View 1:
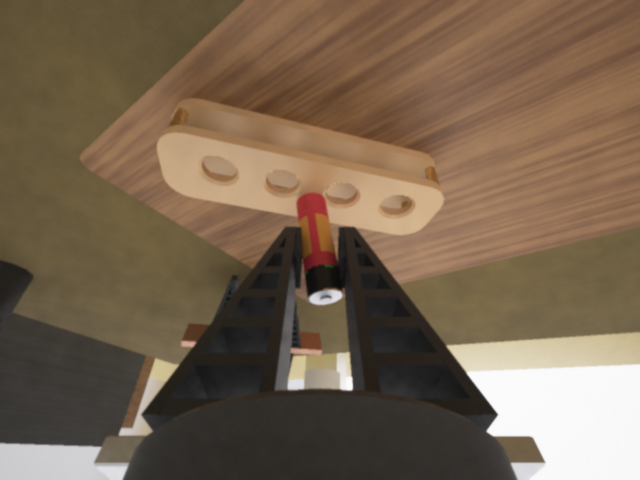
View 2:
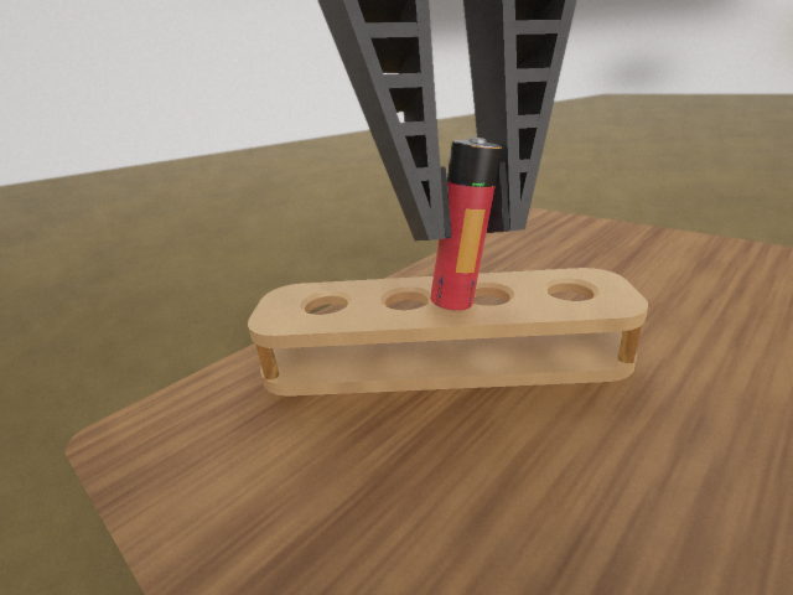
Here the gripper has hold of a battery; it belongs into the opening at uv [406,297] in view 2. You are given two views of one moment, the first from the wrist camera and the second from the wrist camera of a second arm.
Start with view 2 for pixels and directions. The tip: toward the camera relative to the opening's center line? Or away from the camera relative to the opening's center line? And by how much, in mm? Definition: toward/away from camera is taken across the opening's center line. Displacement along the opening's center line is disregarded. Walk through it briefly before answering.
View 2: tip at [451, 301], opening at [406, 297]
View 1: tip at [310, 202], opening at [282, 184]
Let g be the gap along the axis, d the offset away from view 2's camera, and s the offset to the right in view 2
s ≈ 15.3 mm
In view 2 it looks -2.3 mm out along the axis: 0.89 g + 0.45 d - 0.02 s = -2.3
In view 1 it looks 6.2 mm out along the axis: 0.72 g - 0.7 d + 0.05 s = 6.2
Solving: g = 1.1 mm, d = -6.6 mm
=> toward, 6.6 mm
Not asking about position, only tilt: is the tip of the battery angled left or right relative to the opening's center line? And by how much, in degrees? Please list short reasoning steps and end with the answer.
Tip at [451, 301]
50 mm back along its center line: [477, 143]
If it were straight, that would be at [449, 143]
The difference has a component of 28.7 px right
At about 3.57 px/mm, that's 28.7 / 3.57 = 8.0 mm
Its tail end leans asin(8.0 / 50) = 9° that way, so its tip points left
=> left, 9°
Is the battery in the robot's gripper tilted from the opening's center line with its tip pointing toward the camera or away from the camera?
toward
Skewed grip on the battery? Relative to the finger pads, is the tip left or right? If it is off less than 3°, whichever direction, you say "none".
left
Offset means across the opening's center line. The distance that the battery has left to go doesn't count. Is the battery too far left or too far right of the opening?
right
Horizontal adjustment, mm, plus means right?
-15.3 mm
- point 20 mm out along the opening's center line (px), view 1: [277, 218]
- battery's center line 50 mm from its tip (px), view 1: [325, 297]
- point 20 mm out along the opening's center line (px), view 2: [402, 243]
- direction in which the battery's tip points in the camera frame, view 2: [-0.10, 0.89, 0.44]
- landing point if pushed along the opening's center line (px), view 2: [451, 304]
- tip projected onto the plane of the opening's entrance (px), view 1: [310, 200]
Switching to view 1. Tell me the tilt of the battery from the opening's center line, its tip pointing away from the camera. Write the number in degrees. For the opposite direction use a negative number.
1
